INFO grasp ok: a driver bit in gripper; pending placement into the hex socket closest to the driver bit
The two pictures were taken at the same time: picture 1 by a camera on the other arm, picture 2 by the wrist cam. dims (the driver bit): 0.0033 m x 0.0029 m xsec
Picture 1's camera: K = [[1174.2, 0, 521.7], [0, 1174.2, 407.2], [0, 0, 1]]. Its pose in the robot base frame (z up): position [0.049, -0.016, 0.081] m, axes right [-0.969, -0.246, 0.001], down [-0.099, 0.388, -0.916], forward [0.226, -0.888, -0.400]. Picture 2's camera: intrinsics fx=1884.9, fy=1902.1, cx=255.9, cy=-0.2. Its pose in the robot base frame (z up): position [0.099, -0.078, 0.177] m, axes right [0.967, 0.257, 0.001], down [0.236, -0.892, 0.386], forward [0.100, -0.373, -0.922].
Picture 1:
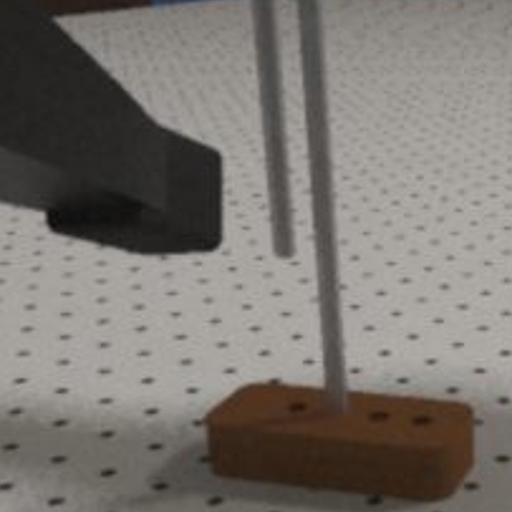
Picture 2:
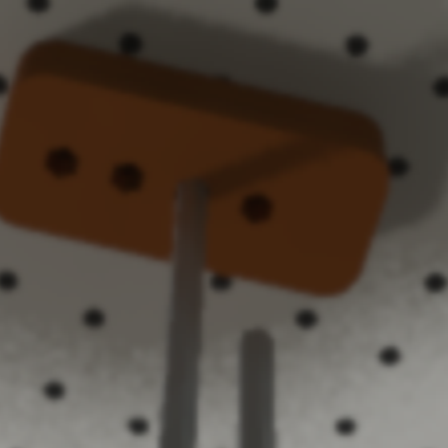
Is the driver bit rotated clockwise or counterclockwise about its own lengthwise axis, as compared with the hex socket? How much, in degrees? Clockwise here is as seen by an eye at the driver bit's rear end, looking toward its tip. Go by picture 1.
Unclear from this view: probably between 23.0° clockwise and 10.0° counterclockwise. A closer look or another angle would help.
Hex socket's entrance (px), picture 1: (296, 407)
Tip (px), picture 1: (285, 255)
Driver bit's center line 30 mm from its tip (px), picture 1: (267, 42)
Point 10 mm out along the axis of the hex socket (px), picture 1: (291, 346)
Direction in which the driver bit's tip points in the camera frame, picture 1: [0.00, 0.91, 0.41]
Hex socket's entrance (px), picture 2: (257, 208)
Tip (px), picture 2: (256, 341)
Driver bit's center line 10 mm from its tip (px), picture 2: (256, 406)
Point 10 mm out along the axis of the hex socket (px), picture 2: (257, 259)
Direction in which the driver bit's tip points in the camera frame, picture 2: [0.00, -0.38, 0.93]
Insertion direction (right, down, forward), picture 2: [0.00, -0.39, 0.92]
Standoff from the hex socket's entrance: 24.1 mm
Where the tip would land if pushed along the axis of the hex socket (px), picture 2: (255, 208)
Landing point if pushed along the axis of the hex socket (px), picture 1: (297, 407)
